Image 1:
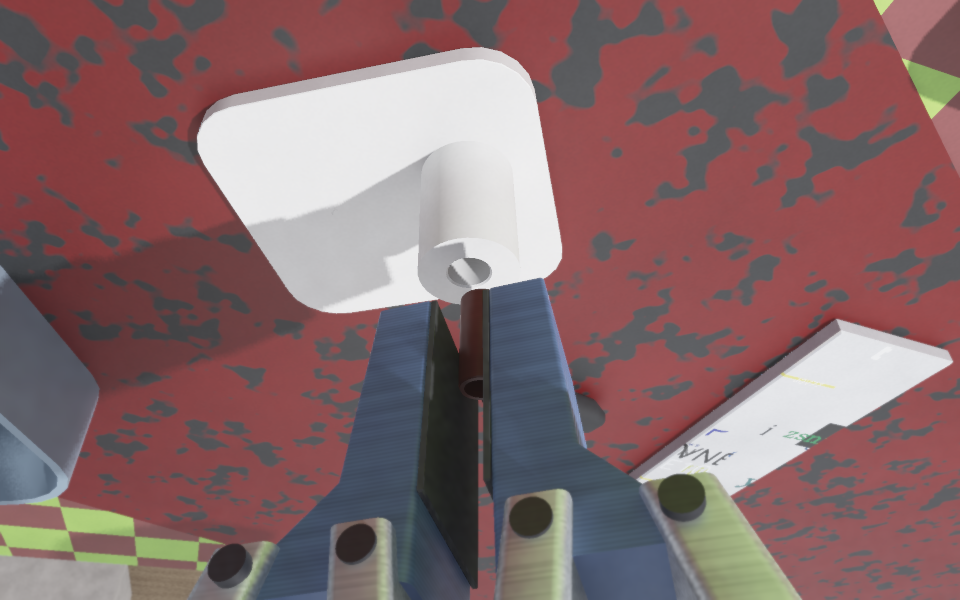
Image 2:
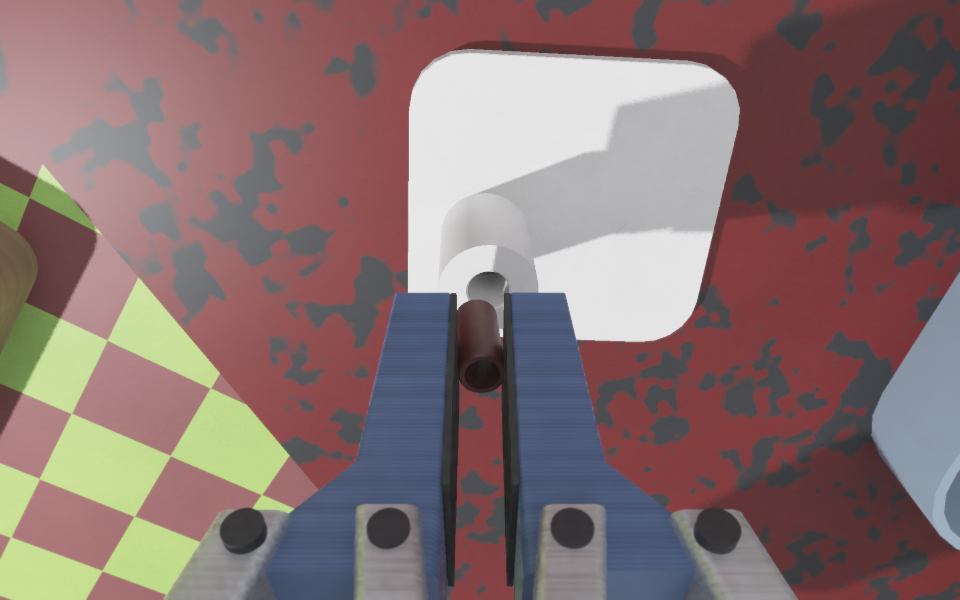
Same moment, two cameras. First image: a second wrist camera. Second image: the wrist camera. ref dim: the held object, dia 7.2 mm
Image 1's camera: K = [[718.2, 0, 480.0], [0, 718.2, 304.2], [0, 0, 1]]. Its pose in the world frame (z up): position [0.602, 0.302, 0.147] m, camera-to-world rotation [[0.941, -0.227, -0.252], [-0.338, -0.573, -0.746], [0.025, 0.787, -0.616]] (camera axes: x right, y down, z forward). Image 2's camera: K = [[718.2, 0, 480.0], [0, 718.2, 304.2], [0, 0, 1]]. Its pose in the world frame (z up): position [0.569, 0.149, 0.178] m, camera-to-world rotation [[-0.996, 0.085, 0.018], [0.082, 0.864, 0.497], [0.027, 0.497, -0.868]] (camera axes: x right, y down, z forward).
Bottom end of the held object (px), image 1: (482, 301)
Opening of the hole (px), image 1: (469, 273)
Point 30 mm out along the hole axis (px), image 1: (472, 423)
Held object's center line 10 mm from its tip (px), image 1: (481, 351)
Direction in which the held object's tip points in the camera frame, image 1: [0.01, -0.79, 0.61]
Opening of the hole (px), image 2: (488, 290)
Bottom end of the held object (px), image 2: (476, 317)
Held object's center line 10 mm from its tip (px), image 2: (479, 349)
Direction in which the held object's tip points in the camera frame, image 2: [-0.06, -0.49, 0.87]
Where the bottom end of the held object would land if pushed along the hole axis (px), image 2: (475, 295)
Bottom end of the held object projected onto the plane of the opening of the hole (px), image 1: (480, 267)
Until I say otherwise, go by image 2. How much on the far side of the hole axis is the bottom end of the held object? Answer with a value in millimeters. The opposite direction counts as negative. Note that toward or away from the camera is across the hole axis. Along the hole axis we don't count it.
1
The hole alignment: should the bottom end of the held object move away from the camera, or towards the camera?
Towards
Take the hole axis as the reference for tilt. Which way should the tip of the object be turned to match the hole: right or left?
Right
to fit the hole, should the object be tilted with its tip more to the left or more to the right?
right
